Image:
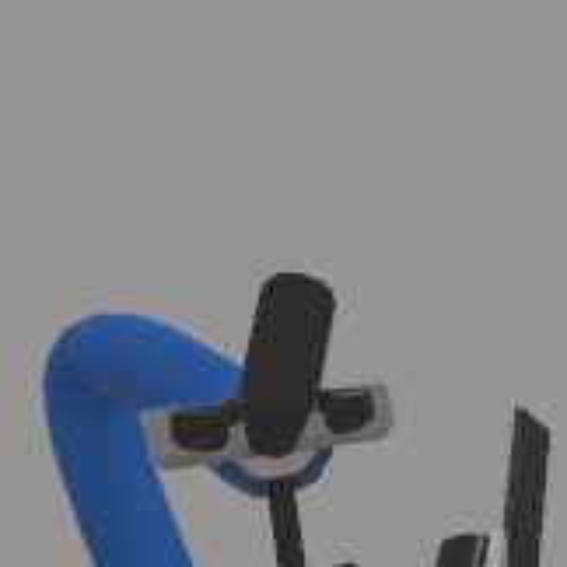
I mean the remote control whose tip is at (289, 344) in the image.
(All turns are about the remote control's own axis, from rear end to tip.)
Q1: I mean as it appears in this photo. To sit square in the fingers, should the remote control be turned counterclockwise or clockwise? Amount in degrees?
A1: counterclockwise, 18°
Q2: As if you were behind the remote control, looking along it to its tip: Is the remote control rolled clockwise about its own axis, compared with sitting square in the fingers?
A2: no
